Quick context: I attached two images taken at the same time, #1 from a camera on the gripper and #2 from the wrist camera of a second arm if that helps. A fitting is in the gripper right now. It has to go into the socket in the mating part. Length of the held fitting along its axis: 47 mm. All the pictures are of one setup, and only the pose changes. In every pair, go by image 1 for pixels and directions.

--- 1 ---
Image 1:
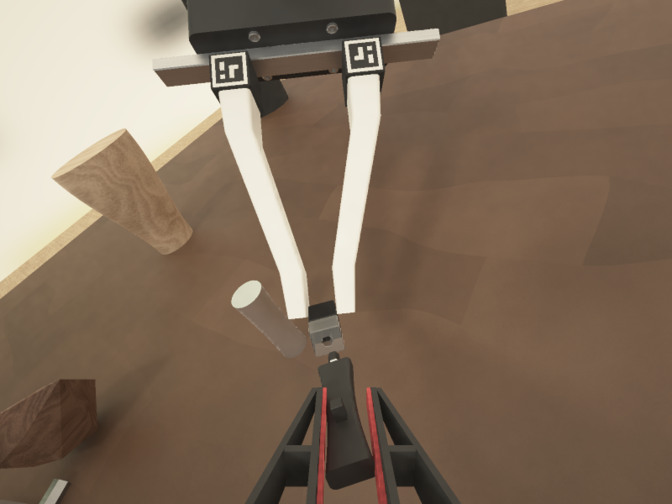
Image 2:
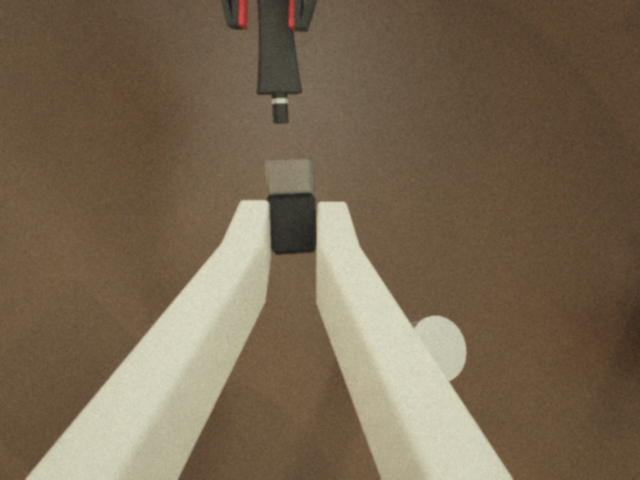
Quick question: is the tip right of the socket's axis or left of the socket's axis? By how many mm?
right, 1.4 mm
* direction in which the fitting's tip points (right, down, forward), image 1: [-0.09, -0.28, 0.96]

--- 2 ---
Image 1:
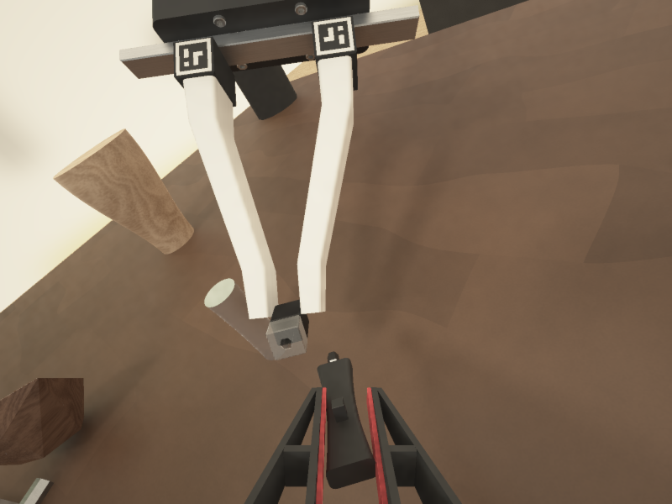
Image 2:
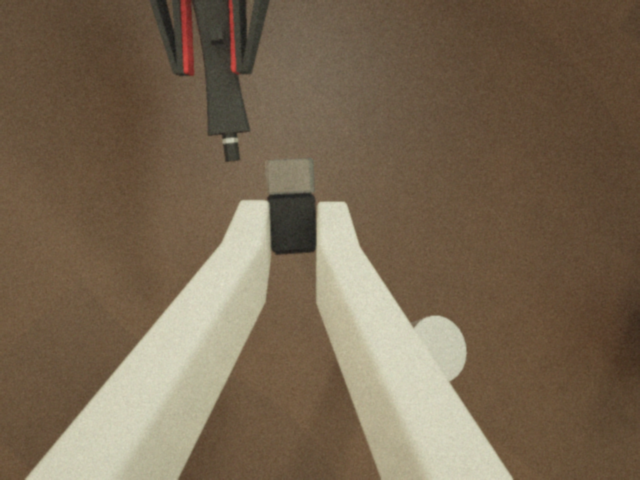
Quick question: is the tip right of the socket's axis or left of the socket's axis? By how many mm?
right, 16.3 mm
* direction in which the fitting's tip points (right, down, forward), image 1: [-0.10, -0.28, 0.96]

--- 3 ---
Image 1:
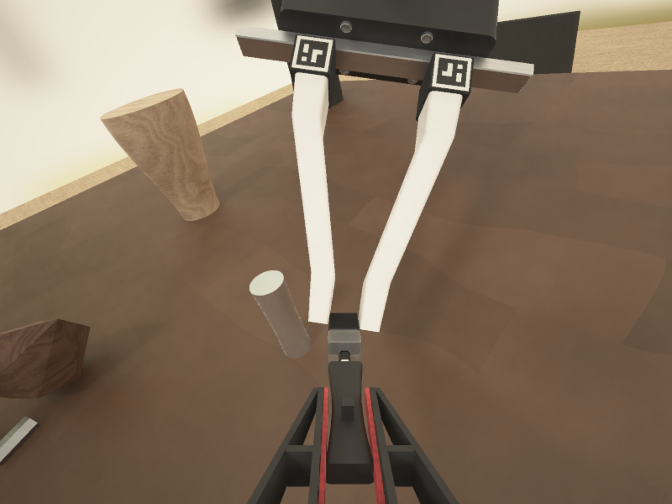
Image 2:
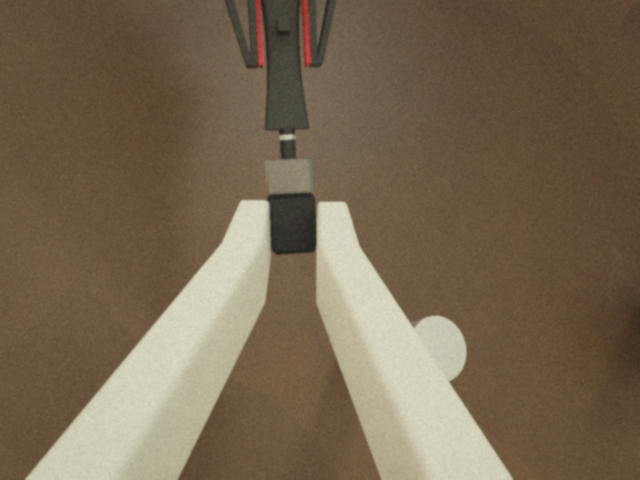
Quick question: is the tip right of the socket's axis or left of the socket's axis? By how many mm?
0.0 mm
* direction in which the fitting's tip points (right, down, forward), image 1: [0.00, -0.27, 0.96]

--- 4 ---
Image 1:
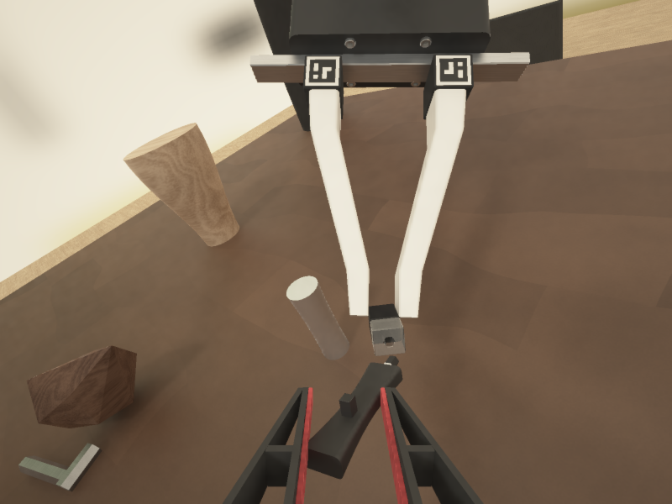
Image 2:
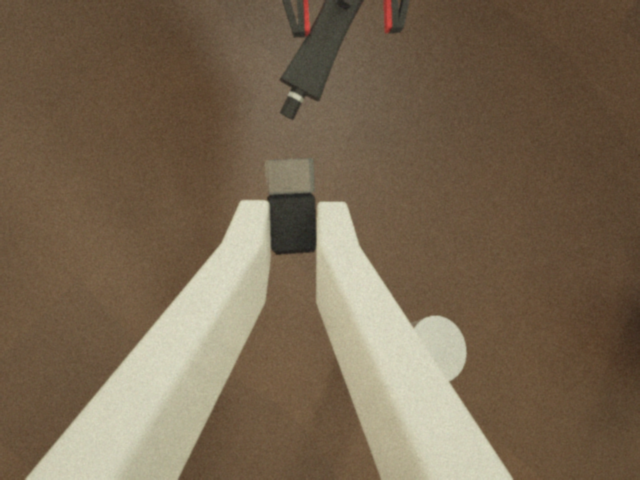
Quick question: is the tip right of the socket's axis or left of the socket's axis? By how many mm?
left, 0.3 mm
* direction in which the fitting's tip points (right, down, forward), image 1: [0.50, -0.25, 0.83]

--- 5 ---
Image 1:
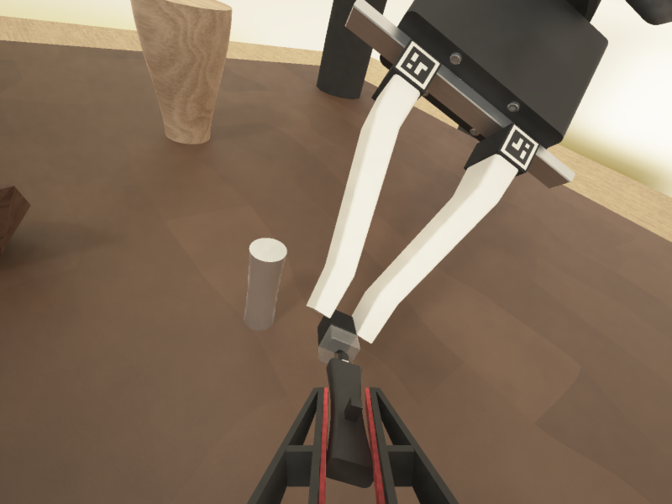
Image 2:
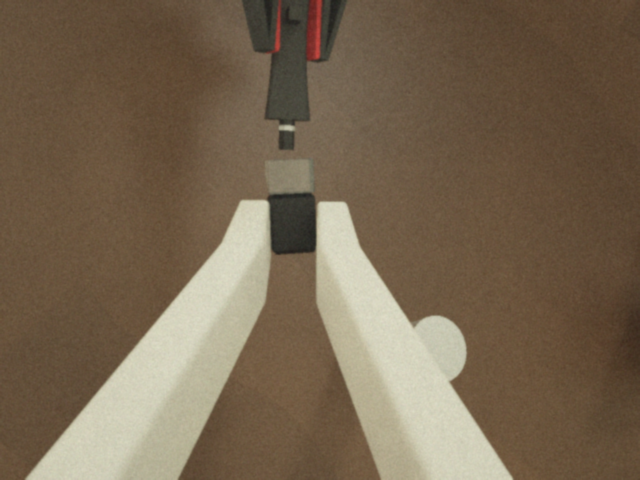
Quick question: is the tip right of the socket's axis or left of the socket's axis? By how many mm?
right, 1.2 mm
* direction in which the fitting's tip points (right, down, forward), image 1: [-0.01, -0.26, 0.96]
